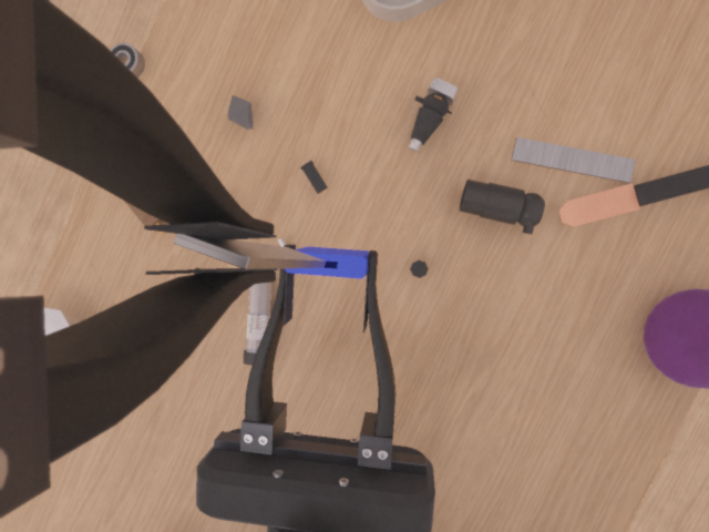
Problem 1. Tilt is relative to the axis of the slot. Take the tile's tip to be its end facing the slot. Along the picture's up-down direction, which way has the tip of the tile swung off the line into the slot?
Downward

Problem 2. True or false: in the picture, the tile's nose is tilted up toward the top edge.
False

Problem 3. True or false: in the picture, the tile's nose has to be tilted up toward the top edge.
True

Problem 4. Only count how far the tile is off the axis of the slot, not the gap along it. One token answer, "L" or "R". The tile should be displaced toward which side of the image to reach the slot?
R

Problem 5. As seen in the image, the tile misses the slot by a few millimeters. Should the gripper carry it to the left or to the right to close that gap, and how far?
To the right, 1.1 mm

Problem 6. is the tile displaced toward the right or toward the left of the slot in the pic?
toward the left

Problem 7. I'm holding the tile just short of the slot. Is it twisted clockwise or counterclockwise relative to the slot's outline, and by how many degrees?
Clockwise, 15 degrees.

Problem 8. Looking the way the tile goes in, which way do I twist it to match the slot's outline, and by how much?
Counterclockwise, 15°

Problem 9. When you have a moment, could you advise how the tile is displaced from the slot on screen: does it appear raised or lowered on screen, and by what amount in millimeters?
Raised, 5.1 mm

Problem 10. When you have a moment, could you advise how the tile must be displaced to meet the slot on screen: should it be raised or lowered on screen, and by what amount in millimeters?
Lowered, 5.1 mm

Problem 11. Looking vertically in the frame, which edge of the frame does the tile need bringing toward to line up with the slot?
The bottom edge

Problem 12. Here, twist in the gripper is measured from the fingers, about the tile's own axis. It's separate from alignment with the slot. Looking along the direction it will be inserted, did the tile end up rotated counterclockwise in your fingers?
No

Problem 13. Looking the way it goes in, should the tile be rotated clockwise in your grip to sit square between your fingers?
No
